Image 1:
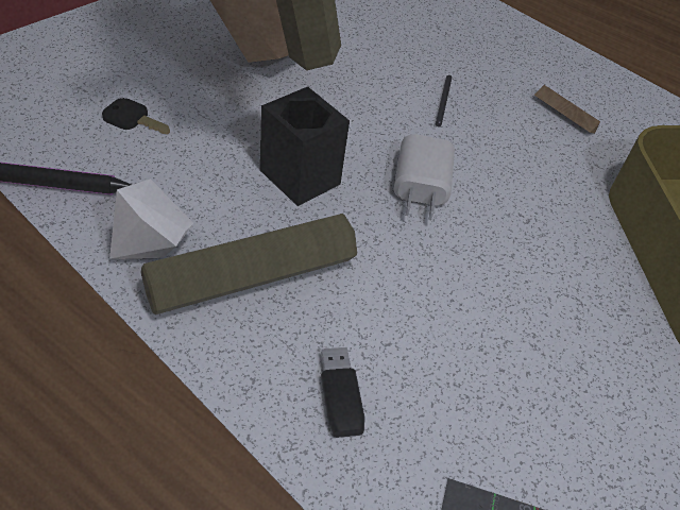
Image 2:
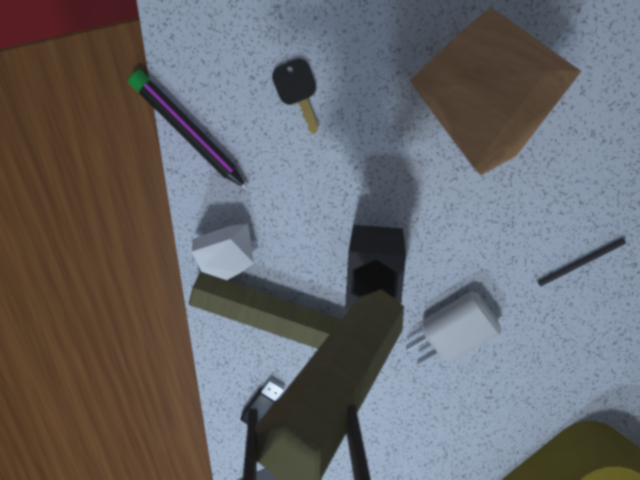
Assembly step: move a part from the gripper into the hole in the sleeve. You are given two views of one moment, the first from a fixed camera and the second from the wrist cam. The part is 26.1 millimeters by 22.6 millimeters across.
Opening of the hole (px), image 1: (305, 113)
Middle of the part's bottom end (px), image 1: (315, 53)
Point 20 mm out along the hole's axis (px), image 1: (308, 80)
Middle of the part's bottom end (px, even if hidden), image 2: (381, 312)
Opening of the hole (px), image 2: (374, 283)
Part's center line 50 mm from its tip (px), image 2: (345, 367)
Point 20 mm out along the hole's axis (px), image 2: (374, 299)
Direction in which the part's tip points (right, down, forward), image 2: [0.39, -0.32, 0.86]
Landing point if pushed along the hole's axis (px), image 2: (381, 282)
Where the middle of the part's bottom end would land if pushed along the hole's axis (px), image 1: (310, 110)

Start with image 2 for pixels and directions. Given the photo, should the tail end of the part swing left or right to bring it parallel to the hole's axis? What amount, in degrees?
Right, 16.6°

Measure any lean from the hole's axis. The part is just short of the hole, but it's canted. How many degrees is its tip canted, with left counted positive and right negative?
-16.6°

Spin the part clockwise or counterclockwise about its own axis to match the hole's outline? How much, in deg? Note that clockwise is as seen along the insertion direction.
Clockwise, 1.3°
